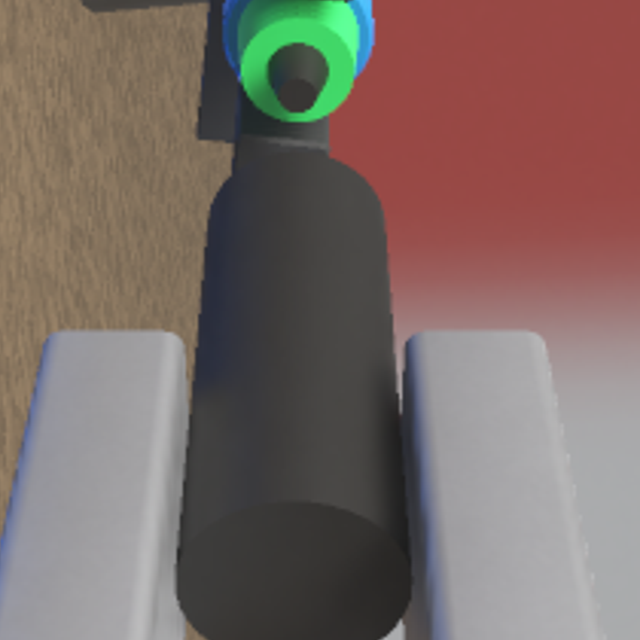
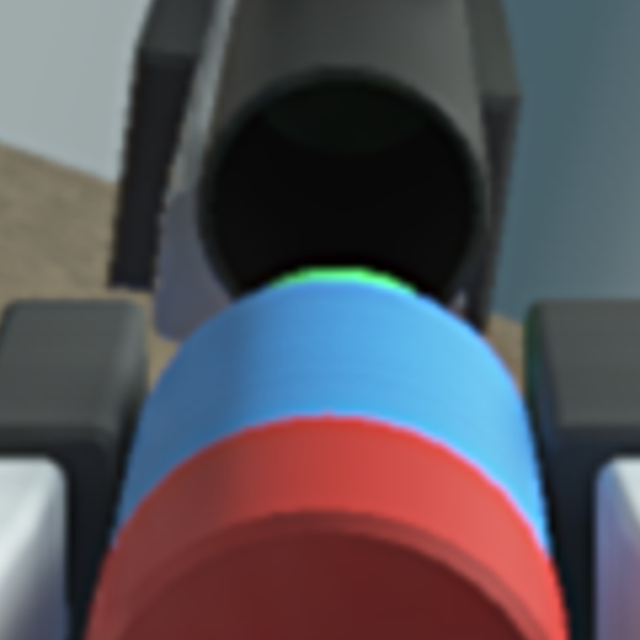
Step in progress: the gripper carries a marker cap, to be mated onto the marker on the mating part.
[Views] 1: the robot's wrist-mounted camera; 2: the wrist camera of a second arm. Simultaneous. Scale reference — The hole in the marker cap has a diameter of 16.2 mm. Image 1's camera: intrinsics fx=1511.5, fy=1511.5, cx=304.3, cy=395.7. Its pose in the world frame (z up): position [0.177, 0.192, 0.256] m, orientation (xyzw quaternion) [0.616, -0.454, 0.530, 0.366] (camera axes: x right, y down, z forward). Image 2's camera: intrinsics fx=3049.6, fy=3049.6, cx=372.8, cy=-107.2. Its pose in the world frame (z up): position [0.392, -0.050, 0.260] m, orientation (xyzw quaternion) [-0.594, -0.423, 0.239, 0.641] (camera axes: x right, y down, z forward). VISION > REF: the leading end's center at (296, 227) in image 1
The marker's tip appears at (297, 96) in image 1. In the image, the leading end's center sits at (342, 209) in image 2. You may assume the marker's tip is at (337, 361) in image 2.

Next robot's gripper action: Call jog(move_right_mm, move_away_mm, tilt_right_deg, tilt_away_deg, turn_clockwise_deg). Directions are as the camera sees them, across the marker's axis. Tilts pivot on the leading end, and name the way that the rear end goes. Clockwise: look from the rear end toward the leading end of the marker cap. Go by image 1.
jog(0.0, 0.0, 0, 0, 0)

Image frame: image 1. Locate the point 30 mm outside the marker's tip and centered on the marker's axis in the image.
(296, 240)

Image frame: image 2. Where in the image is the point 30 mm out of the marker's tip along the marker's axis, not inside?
(343, 198)

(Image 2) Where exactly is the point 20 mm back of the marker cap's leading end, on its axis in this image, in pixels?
(345, 124)

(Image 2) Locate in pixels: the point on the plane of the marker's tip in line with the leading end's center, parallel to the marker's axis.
(337, 361)

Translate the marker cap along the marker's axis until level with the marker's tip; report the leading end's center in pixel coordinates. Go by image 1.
(297, 96)

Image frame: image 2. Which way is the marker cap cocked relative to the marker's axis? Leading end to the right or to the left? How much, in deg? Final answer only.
0 degrees
